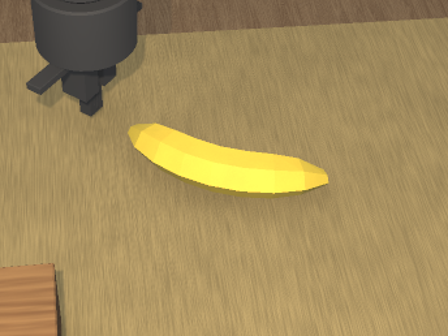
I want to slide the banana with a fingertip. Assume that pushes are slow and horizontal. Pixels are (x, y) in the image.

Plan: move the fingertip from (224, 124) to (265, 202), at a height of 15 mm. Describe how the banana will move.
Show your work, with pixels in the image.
In the image, it goes mostly down.
The center of mass is at (218, 164).
The push's line passes right of the center of mass.
Pushing down, right of the center of mass, turns it clockwise.
Answer: It slides, and turns clockwise by about 35° (seen from above).
